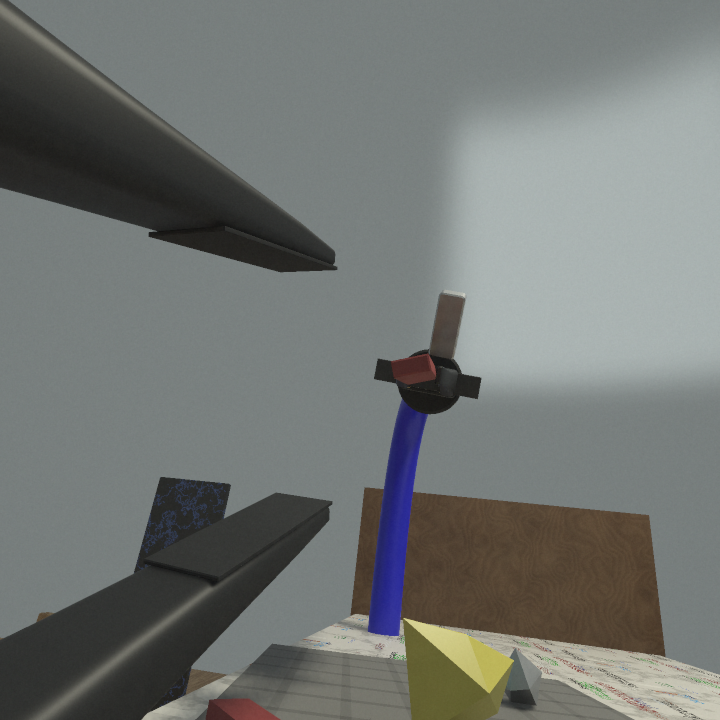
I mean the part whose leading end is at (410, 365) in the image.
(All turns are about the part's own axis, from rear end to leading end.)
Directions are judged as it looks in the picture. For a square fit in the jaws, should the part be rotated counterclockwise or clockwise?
Clockwise
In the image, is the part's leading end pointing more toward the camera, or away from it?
Toward
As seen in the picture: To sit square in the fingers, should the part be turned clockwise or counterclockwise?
Clockwise
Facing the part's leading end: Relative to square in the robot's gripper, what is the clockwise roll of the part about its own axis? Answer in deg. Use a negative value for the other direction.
-22
